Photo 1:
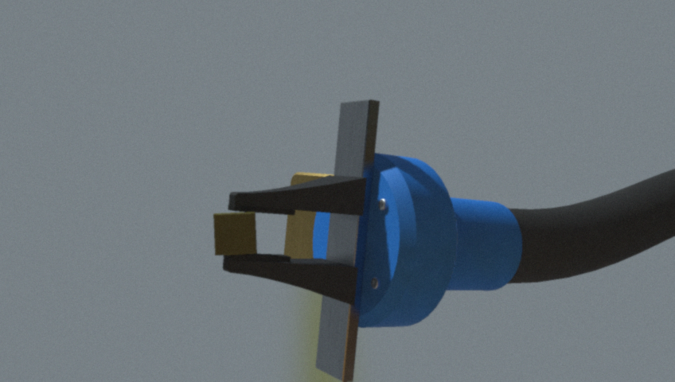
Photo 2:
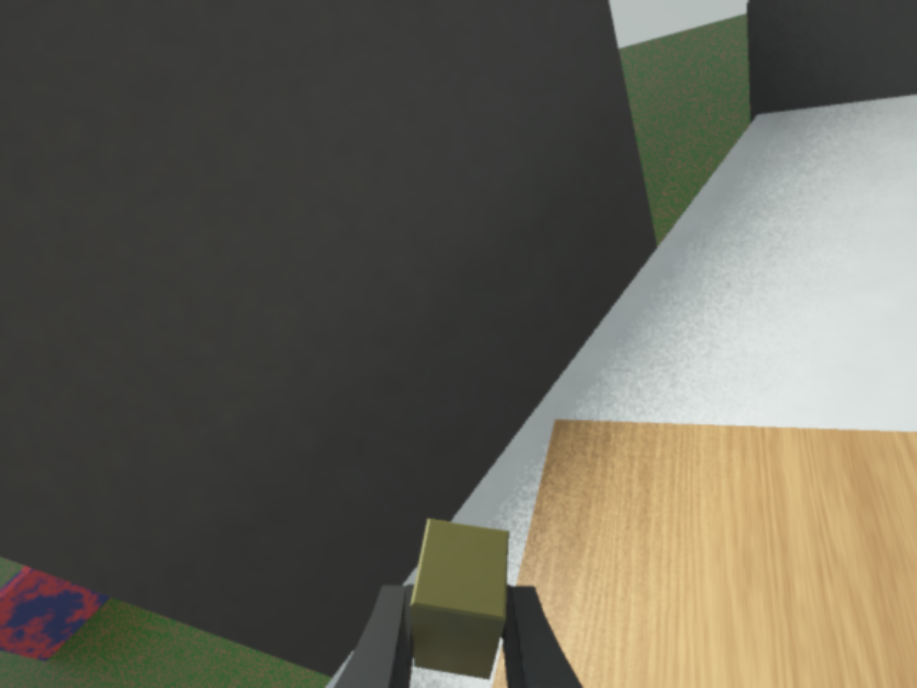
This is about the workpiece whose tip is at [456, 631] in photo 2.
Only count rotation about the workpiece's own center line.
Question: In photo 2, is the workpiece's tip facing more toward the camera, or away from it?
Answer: Away
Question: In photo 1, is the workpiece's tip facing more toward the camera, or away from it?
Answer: Toward
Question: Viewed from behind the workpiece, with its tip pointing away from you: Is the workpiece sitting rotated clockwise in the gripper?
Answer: Yes
